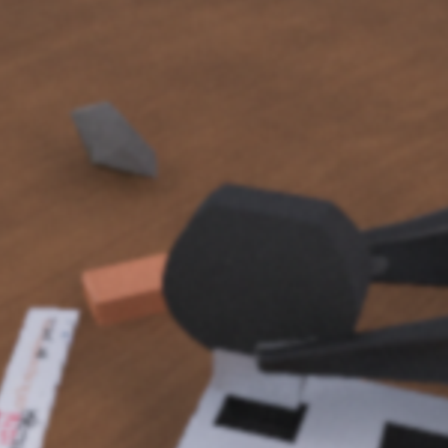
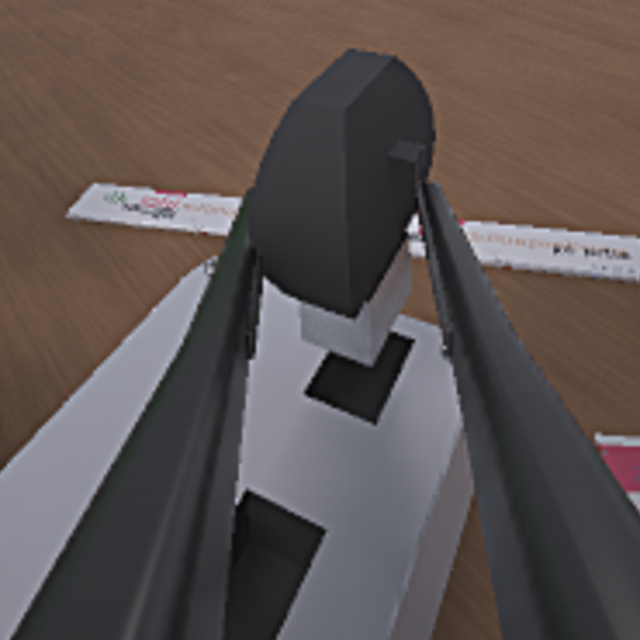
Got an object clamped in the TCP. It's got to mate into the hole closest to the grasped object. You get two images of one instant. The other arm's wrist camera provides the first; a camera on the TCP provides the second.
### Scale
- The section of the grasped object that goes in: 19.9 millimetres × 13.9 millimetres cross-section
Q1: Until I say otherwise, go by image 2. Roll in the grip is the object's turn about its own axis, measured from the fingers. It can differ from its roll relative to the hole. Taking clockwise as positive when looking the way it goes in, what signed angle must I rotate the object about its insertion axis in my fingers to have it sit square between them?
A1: -27°
